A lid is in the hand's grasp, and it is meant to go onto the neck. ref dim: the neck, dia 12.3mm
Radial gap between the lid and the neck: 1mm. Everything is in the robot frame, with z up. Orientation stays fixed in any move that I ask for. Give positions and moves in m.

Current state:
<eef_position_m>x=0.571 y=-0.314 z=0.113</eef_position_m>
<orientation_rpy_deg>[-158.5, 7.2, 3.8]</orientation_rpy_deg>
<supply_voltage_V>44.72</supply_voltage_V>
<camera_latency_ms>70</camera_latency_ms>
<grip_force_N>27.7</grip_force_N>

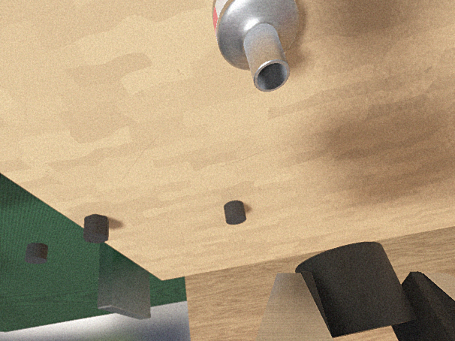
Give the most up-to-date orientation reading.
[-158.5, 7.2, 3.8]

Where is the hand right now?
x=0.571 y=-0.314 z=0.113
